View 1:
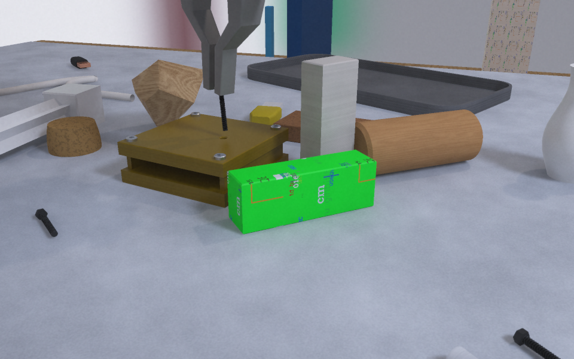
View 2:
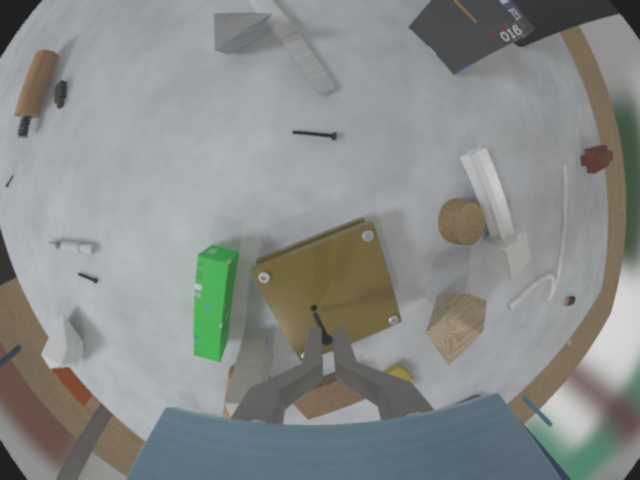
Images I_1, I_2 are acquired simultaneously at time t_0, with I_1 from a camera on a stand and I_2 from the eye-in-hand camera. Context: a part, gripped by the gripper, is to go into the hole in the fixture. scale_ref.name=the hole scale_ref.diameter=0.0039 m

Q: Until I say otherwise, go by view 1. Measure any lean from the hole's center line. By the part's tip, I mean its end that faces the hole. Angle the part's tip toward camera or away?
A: away
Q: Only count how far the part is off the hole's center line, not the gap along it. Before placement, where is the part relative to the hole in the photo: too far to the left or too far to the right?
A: It's too far to the right.
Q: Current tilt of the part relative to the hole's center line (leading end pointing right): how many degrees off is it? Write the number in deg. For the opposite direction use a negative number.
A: 4
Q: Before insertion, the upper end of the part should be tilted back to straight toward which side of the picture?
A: Right
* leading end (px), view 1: (225, 130)
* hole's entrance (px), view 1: (223, 137)
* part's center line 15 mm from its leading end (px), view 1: (222, 103)
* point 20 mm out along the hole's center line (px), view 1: (221, 102)
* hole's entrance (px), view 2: (314, 308)
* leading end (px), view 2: (315, 314)
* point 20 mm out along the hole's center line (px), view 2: (318, 327)
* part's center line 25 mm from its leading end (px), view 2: (327, 340)
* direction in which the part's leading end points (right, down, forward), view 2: [-0.26, -0.24, 0.94]
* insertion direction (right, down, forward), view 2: [-0.13, -0.24, 0.96]
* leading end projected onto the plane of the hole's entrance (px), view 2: (314, 310)
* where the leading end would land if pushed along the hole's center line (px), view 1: (225, 137)
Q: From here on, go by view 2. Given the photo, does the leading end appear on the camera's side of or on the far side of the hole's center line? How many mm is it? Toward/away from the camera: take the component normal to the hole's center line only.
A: far side, 2 mm
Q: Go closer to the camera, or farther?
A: Closer.
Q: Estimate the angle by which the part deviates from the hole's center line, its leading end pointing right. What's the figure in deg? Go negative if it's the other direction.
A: -7
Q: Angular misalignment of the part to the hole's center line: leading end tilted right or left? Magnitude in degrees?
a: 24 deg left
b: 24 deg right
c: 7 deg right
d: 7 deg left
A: d
